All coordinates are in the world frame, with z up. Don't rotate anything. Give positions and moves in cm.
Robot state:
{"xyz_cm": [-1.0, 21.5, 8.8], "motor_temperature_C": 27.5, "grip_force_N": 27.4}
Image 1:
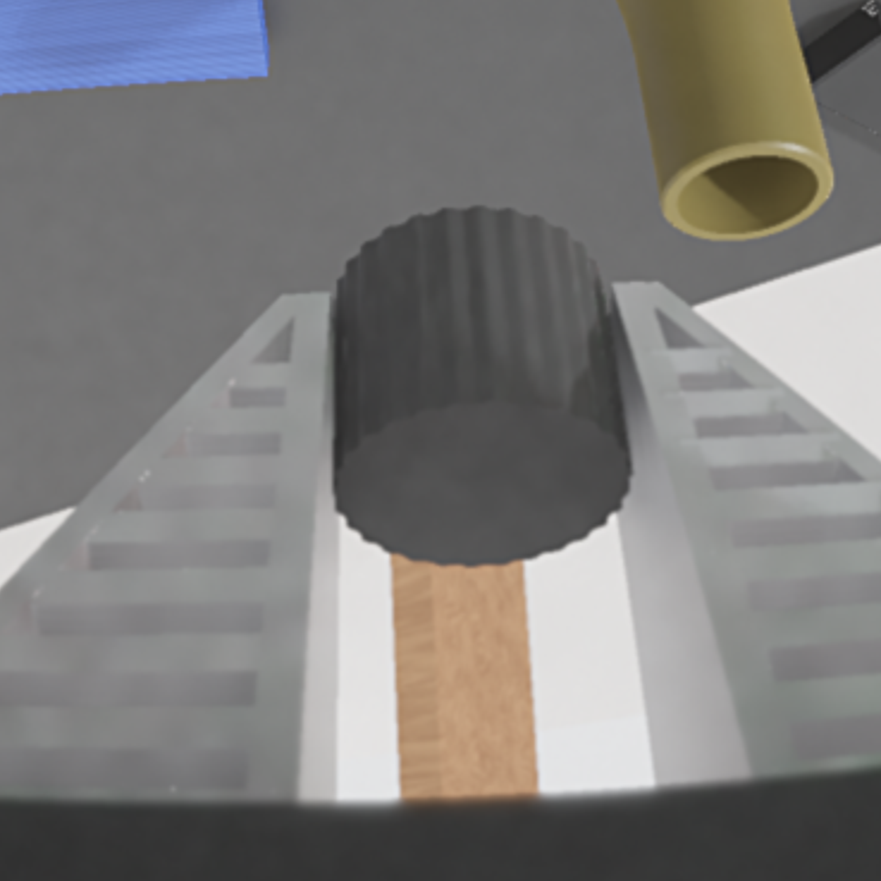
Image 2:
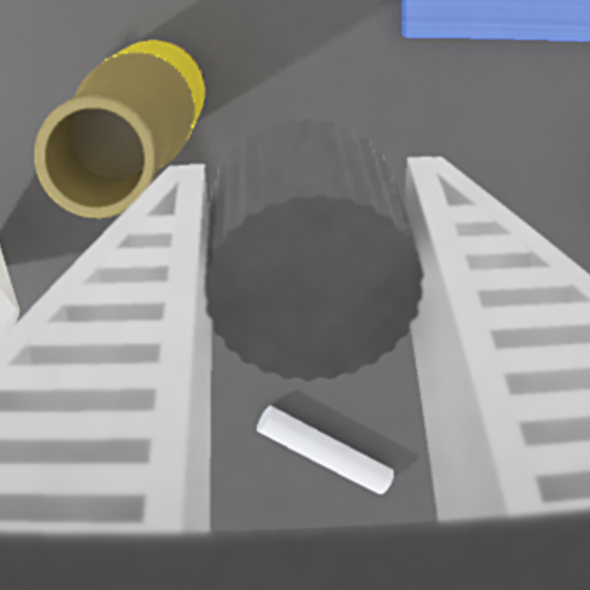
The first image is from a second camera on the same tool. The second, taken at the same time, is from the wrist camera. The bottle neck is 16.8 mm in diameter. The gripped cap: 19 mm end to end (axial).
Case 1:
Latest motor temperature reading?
27.5 C

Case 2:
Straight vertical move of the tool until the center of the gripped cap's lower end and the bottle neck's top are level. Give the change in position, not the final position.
[0.0, 0.0, -1.3]
